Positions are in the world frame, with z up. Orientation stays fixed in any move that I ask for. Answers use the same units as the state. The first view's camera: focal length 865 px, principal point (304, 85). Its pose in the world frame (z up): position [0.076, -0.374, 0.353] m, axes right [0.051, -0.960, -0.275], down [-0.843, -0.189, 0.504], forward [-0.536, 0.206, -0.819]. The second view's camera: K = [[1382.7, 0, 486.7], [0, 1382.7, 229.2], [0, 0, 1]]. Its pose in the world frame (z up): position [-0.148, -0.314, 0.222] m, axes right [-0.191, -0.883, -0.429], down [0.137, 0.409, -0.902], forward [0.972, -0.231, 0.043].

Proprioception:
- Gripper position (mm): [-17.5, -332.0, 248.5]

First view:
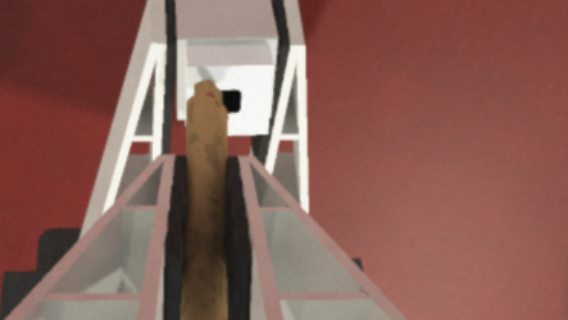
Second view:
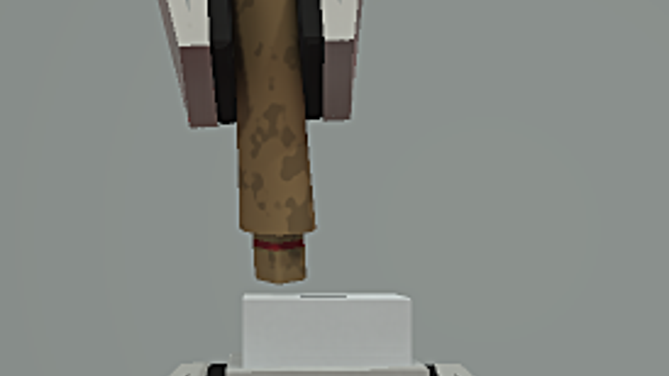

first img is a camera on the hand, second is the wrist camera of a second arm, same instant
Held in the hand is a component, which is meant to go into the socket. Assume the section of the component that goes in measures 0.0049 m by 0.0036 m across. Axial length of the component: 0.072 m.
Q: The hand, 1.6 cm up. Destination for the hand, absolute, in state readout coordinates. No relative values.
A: [-17.5, -332.0, 264.5]
